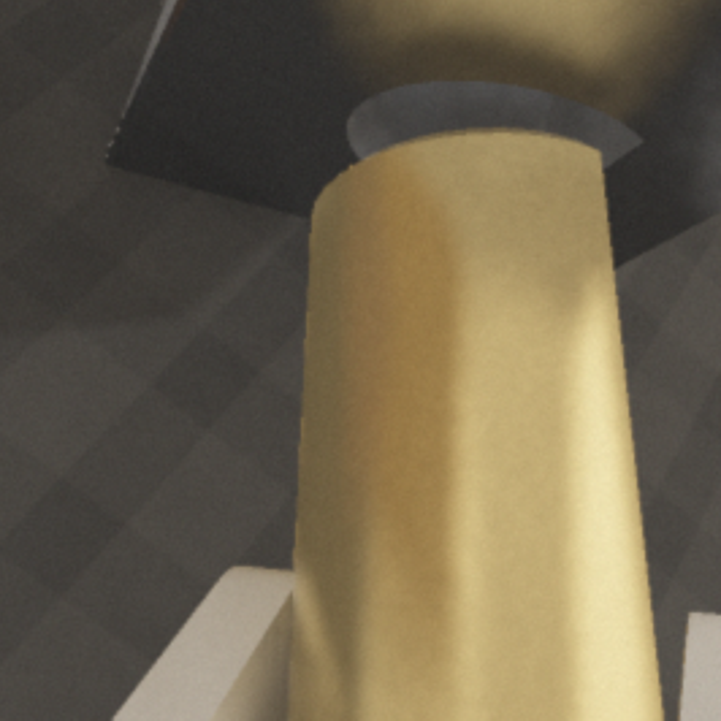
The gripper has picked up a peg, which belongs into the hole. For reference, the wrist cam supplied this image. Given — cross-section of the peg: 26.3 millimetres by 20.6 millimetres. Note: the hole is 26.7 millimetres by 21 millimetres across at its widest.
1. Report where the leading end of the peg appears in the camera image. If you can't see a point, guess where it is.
(482, 203)

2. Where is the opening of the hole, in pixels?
(504, 158)

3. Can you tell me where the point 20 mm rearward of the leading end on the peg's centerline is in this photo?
(492, 445)

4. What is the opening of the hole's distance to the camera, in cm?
9.8 cm

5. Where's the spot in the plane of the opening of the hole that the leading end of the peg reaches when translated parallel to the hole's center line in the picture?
(492, 146)

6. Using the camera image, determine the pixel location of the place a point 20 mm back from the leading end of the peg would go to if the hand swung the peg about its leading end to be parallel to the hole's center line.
(434, 452)

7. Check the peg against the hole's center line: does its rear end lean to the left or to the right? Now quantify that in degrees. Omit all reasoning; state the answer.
Right, 12°

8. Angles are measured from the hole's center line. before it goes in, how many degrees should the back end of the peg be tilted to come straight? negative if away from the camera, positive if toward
-6°

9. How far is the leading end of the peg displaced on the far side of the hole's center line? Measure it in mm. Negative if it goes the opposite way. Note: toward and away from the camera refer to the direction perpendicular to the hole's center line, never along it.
-2

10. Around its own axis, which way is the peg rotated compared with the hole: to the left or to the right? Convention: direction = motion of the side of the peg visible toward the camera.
Left

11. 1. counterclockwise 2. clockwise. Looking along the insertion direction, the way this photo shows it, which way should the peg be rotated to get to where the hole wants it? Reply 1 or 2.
2

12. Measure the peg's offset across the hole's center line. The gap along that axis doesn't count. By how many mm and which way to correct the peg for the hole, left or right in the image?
1 mm right

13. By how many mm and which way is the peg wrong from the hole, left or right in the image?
1 mm left
